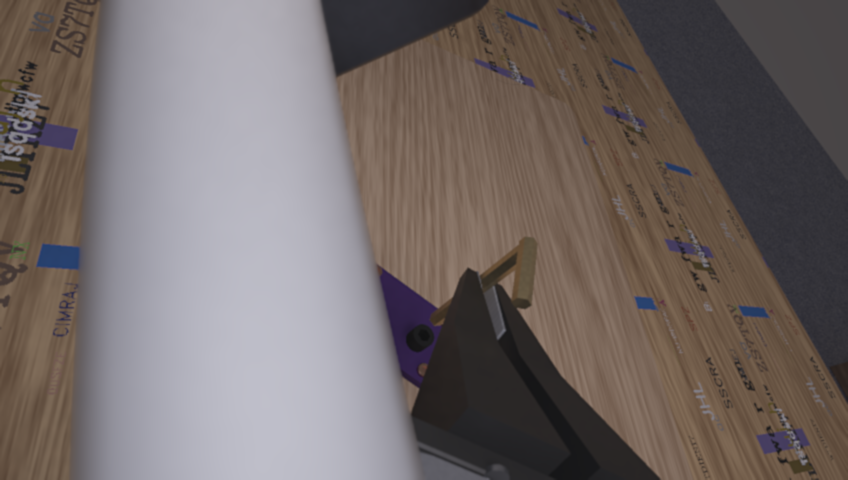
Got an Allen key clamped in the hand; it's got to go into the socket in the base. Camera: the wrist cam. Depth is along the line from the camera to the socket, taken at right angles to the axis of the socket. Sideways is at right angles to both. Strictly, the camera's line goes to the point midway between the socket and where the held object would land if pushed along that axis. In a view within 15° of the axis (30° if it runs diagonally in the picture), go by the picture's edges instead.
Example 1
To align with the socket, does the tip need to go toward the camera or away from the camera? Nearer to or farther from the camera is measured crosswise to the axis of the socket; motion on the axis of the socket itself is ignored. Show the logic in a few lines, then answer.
Tip at (435, 320), socket at (424, 335)
Gap along the axis ≈ 22.6 mm
Pushed straight in, it lands at (411, 337)
Its miss has a component of 11.6 px toward the camera
Scale that way ≈ 1.74 px/mm
Offset = 11.6 / 1.74 = 6.7 mm
Answer: away
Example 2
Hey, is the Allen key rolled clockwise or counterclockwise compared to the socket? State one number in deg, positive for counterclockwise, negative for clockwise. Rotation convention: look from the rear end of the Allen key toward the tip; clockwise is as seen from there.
+11
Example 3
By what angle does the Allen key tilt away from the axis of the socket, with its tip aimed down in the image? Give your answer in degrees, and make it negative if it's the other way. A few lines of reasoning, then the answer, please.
Tip at (435, 320)
50 mm back along its center line: (502, 268)
If it were straight, that would be at (502, 268)
The difference has a component of 0.0 px up in the image
At about 2.82 px/mm, that's 0.0 / 2.82 = 0.0 mm
Its rear end leans asin(0.0 / 50) = 0° that way
Answer: 0
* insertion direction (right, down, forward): [-0.47, 0.50, 0.73]
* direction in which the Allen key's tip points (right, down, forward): [-0.47, 0.50, 0.73]
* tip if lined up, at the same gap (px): (447, 317)
